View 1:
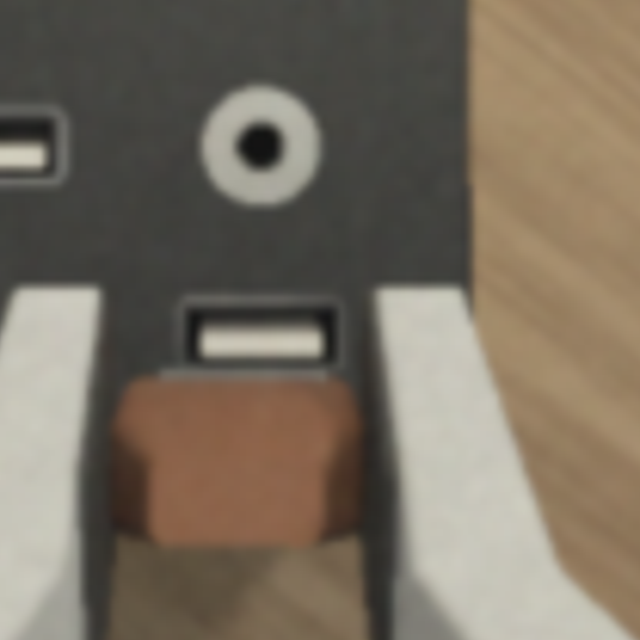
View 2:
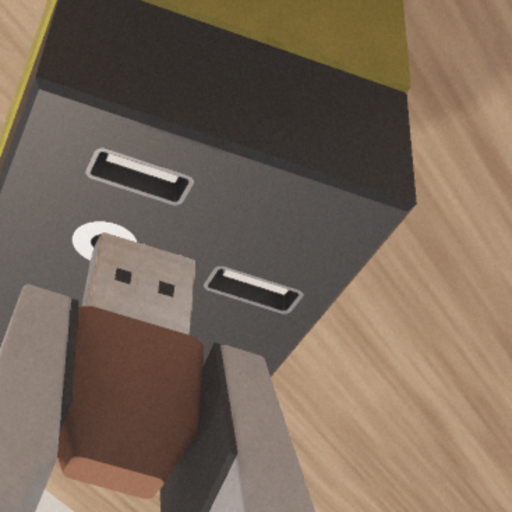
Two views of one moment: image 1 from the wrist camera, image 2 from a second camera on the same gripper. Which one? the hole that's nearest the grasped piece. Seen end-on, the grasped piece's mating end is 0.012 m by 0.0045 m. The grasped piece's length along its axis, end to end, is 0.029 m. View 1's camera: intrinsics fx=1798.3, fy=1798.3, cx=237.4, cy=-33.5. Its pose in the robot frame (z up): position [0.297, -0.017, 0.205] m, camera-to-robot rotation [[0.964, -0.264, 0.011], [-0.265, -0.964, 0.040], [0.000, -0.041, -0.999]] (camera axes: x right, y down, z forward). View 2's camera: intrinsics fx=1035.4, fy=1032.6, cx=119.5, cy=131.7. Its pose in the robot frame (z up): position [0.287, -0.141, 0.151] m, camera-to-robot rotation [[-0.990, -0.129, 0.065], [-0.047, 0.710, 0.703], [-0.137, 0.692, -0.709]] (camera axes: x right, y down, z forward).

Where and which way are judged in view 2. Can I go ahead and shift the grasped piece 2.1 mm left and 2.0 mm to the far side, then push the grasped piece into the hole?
Yes. It's already straight, so go ahead.
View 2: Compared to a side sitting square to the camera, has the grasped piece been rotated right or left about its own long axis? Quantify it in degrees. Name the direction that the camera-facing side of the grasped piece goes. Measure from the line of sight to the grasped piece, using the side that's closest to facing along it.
14 deg right
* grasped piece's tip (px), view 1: (240, 399)
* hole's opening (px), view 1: (260, 334)
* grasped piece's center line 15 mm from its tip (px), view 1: (238, 446)
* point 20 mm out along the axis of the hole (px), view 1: (264, 380)
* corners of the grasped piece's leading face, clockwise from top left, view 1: (159, 368), (322, 368), (322, 430), (159, 430)
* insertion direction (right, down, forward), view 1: [0.00, 0.04, 1.00]
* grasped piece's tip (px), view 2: (143, 255)
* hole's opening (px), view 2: (139, 177)
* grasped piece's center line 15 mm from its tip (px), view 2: (129, 360)
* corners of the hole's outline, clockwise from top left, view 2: (100, 150), (190, 179), (177, 203), (89, 174)
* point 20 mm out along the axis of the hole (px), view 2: (118, 298)
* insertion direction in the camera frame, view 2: [0.14, -0.69, 0.71]
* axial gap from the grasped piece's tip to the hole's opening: 14.5 mm
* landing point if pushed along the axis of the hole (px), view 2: (157, 169)
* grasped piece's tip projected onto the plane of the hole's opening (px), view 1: (240, 364)
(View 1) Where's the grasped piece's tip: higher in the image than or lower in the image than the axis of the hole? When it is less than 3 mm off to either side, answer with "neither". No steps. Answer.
neither
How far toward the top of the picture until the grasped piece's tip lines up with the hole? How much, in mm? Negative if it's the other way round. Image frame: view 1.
2.4
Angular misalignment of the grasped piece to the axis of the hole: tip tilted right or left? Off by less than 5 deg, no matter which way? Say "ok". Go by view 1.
ok
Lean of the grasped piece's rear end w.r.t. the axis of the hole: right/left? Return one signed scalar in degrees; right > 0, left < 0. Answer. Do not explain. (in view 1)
-1
